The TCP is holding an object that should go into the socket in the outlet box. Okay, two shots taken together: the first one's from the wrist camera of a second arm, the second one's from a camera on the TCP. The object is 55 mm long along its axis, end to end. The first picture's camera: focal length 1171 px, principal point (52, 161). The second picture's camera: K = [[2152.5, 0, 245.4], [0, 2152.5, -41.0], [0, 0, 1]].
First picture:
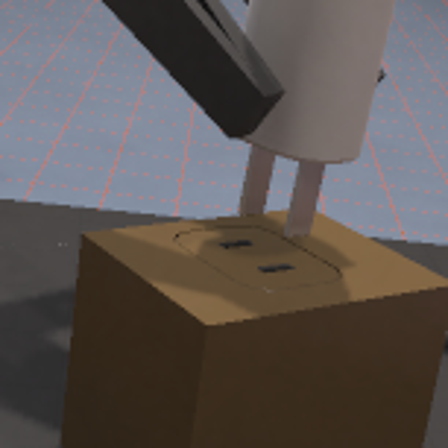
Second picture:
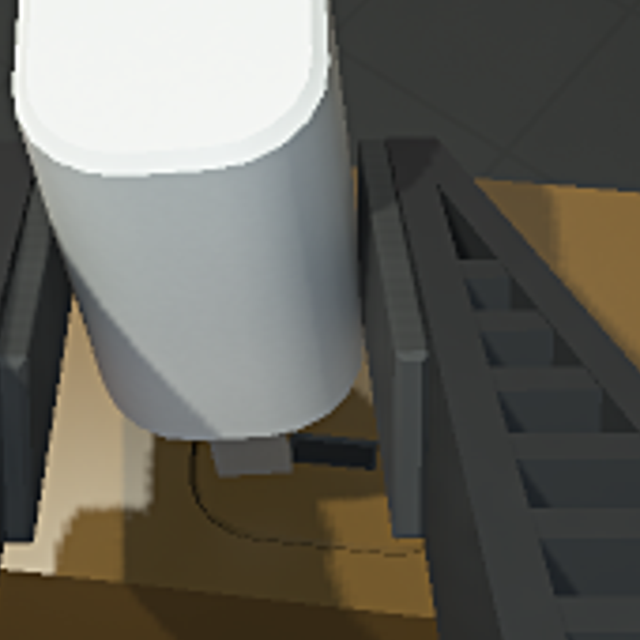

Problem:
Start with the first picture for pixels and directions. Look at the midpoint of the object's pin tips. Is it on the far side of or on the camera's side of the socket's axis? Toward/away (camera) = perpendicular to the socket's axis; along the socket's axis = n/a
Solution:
Far side
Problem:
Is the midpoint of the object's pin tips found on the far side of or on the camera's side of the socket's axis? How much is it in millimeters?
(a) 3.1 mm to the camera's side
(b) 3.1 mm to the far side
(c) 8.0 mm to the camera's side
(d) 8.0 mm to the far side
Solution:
d
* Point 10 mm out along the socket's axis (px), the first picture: (263, 208)
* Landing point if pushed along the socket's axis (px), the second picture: (256, 423)
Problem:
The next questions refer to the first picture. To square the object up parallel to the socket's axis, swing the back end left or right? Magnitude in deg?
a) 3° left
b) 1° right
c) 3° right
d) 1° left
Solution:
a
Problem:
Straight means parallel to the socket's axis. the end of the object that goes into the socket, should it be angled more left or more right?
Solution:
right
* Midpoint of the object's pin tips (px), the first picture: (273, 224)
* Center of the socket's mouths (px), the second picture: (340, 386)
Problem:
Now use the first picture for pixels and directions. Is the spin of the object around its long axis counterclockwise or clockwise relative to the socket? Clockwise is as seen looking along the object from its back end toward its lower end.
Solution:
Counterclockwise
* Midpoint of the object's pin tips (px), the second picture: (254, 401)
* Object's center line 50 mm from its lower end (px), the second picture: (178, 48)
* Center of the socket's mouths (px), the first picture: (256, 255)
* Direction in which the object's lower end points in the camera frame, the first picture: [-0.15, 0.95, 0.27]
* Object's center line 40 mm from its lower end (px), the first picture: (314, 30)
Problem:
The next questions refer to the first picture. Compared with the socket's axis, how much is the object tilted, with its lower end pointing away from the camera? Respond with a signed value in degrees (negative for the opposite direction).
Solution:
-3
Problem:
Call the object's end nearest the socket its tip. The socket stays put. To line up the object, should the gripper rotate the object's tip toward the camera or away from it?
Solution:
Rotate the tip 3° away from the camera.
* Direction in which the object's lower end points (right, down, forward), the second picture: [0.11, 0.64, 0.76]
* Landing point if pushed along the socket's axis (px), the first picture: (270, 243)
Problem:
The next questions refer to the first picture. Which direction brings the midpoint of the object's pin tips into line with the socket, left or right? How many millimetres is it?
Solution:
Left, 2.4 mm
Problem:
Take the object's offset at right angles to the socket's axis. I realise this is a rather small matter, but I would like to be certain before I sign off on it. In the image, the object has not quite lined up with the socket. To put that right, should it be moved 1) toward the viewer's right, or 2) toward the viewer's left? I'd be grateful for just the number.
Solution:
2
